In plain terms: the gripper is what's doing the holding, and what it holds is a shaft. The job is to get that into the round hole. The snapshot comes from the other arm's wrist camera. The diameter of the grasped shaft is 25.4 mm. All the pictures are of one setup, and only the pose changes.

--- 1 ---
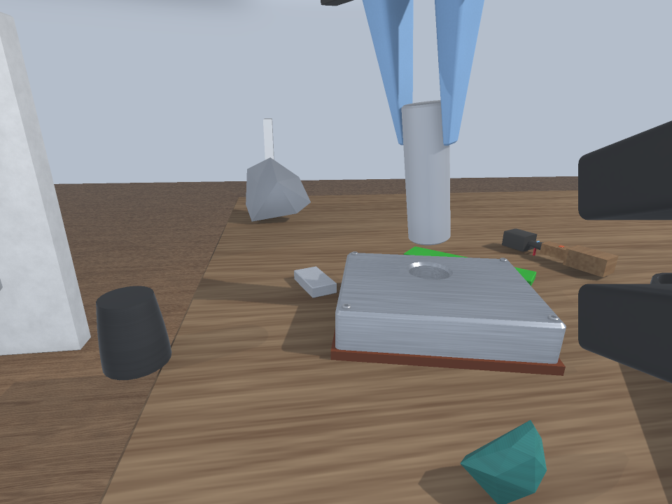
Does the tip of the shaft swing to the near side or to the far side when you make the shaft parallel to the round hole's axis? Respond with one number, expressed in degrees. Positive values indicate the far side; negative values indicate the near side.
-6

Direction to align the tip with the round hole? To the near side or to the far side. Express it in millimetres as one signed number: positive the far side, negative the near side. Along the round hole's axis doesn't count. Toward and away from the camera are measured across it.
3.8
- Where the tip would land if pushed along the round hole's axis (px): (425, 272)

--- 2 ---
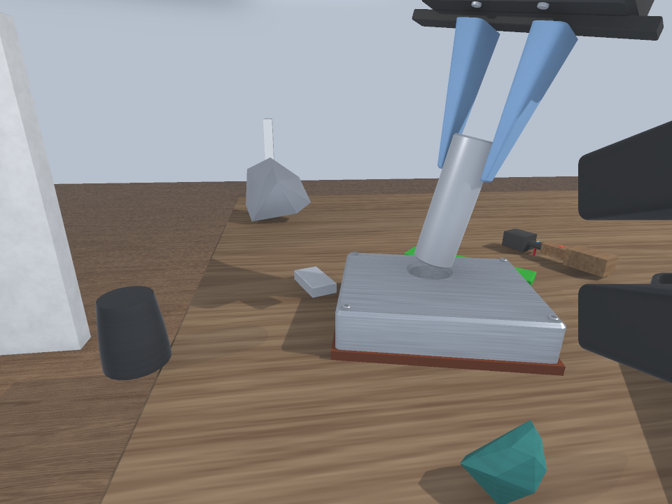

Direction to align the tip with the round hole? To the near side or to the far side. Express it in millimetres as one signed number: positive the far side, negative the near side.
-2.7
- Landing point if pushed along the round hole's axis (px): (431, 269)

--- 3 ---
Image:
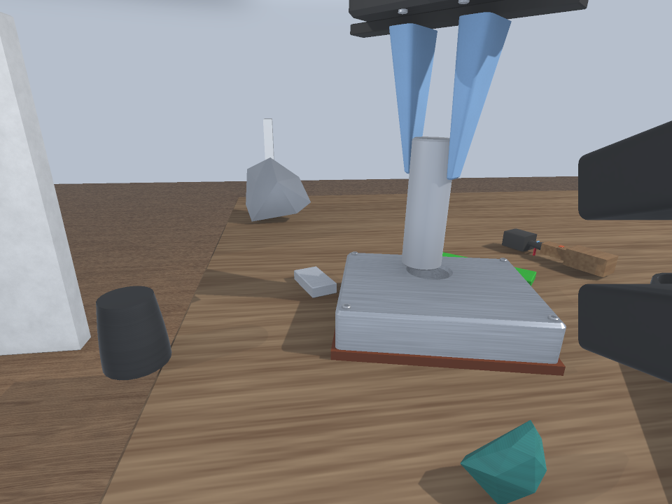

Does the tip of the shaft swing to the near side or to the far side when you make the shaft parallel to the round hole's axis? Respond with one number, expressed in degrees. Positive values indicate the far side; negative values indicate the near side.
0

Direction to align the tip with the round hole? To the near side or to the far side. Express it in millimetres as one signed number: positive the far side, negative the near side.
-1.3
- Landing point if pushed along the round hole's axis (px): (420, 268)
